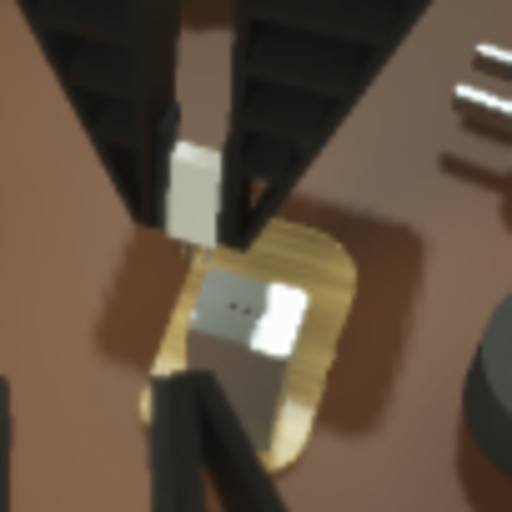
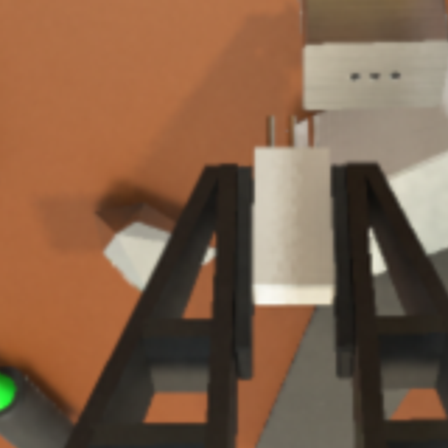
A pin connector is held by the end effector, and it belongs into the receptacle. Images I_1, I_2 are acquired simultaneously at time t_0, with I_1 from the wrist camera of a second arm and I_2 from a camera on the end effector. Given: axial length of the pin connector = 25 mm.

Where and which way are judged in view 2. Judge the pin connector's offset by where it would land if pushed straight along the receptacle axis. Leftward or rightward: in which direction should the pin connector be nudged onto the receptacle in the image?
Rightward
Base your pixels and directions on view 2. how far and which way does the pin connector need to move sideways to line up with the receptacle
11 mm right
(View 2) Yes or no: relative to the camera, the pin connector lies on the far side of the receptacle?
No
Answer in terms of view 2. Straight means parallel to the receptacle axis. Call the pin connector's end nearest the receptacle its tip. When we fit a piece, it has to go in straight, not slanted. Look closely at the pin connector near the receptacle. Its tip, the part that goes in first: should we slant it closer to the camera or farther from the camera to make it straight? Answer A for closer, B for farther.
A
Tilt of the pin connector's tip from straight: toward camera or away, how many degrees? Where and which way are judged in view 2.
Away, 6°
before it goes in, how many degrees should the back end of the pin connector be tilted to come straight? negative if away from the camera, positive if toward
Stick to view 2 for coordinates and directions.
-6°
